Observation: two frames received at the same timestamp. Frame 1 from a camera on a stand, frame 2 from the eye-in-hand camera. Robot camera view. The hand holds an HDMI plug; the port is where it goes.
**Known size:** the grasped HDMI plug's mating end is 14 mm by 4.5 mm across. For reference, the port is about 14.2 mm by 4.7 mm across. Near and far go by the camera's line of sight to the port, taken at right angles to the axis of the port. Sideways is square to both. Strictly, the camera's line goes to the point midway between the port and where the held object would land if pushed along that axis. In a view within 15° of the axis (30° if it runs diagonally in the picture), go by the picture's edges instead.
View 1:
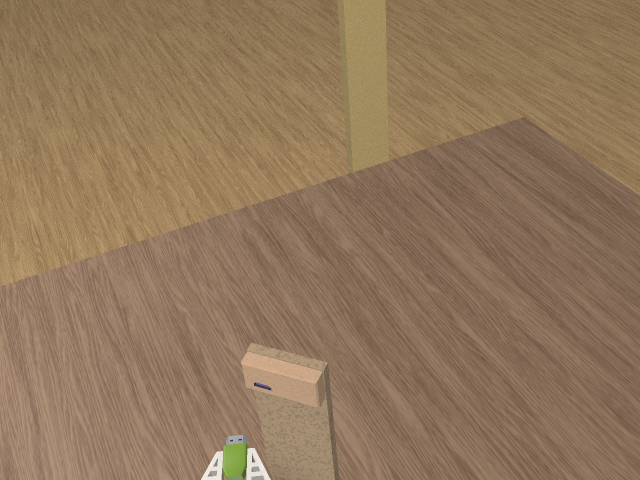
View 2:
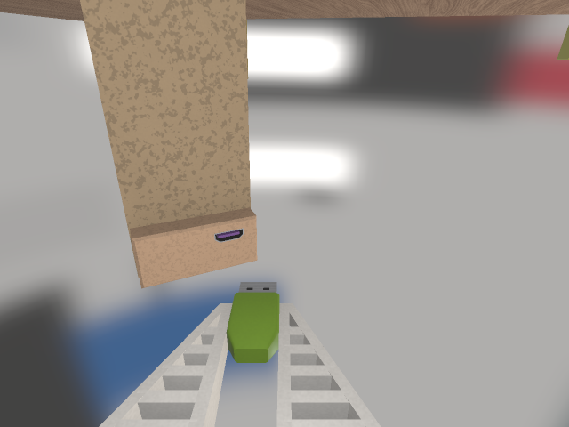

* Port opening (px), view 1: (262,386)
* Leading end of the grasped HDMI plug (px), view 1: (236,437)
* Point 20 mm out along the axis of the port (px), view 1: (250,406)
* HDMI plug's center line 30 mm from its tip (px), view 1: (235,474)
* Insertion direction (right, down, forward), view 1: [0.38, -0.59, 0.71]
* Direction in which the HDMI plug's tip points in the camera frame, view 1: [-0.06, -0.63, 0.78]
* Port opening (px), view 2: (229,235)
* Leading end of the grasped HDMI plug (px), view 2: (259,286)
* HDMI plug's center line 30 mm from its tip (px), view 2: (252,347)
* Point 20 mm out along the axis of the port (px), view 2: (242,255)
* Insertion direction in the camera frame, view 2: [-0.44, -0.40, 0.81]
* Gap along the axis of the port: 45.7 mm
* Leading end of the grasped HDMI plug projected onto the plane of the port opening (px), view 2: (225,233)
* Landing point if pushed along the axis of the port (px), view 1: (265,388)
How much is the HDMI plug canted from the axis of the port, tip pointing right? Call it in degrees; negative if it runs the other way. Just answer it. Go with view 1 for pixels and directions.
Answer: -23
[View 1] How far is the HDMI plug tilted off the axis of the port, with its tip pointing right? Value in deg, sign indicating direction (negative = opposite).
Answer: -23
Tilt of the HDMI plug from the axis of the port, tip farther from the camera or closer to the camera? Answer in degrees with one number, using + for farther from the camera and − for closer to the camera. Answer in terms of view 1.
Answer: 11
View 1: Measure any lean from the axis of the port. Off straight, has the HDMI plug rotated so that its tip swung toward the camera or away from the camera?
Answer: Away from the camera
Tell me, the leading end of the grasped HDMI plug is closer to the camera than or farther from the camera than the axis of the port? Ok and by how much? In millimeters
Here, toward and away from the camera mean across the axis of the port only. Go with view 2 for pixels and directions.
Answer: Closer, 2.5 mm
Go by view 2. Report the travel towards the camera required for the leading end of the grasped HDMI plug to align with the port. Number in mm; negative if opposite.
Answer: -2.5
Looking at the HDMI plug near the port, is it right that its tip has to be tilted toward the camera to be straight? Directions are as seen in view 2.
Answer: Yes
